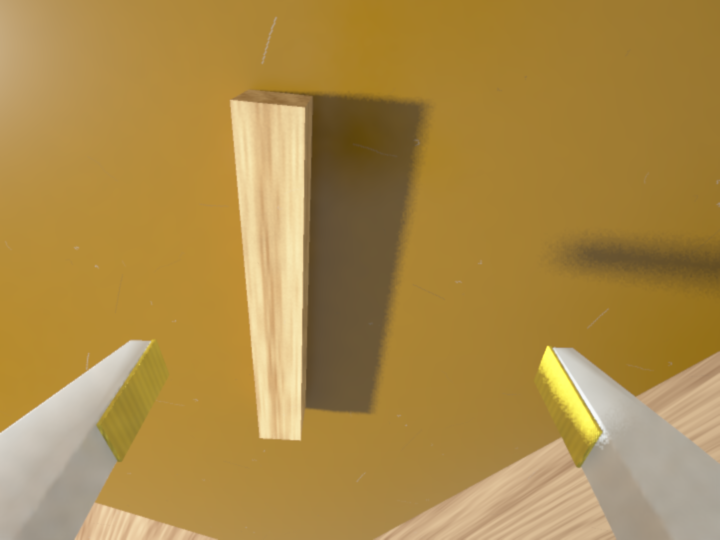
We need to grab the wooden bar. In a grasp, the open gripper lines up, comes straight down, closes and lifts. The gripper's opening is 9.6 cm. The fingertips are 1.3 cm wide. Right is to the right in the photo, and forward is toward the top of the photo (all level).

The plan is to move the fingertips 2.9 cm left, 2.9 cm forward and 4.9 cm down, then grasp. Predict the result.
The fingers miss it, and close on air.

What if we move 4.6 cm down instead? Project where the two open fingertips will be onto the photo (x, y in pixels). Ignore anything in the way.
(220, 261) and (488, 266)

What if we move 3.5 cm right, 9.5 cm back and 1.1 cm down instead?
(324, 500) and (553, 502)

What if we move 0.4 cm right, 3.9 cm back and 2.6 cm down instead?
(235, 380) and (493, 384)
